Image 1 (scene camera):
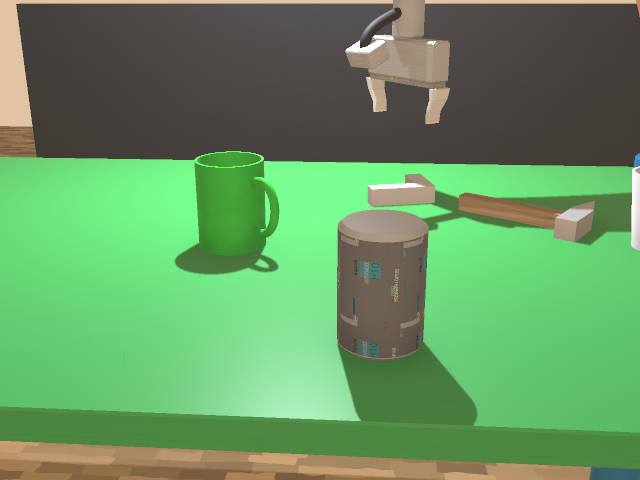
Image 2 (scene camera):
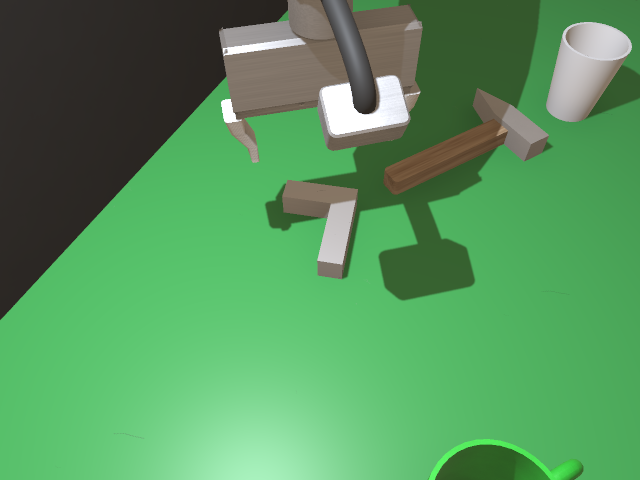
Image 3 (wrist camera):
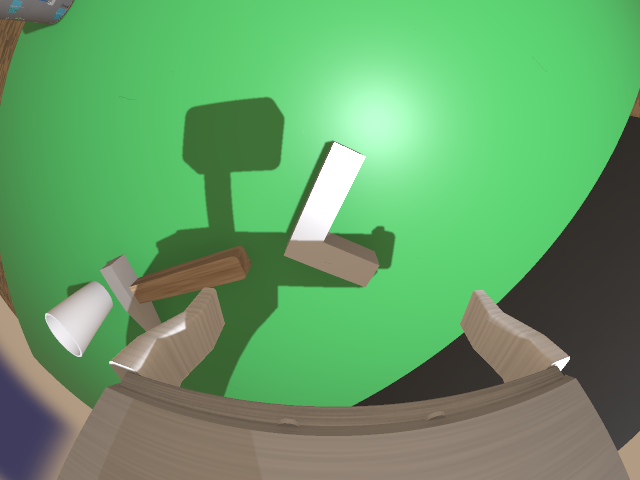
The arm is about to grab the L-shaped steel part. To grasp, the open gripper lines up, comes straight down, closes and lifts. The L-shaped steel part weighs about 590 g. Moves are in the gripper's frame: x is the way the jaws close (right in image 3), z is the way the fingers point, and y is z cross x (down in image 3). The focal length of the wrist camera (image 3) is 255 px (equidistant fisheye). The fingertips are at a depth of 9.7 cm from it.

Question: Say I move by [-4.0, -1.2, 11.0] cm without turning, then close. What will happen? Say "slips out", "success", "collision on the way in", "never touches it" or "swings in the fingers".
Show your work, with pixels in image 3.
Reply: Open fingertips: [222, 203] and [355, 203]
Their height above the table: 0.7 cm
Way in: clear.
The fingers overlap it by 1.7 cm from their tips.
Width at the pads: 2.2 cm
Once gripped, the pads press on it head-on.
Weight: about 590 g
Center of mass: [330, 224], 1.7 cm horizontally from the middle of where it's gripped
The pads can hold that.
Answer: success

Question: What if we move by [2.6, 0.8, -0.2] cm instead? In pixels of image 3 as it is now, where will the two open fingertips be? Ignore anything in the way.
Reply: [281, 329] and [504, 319]

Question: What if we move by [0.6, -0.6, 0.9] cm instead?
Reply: [238, 285] and [472, 286]
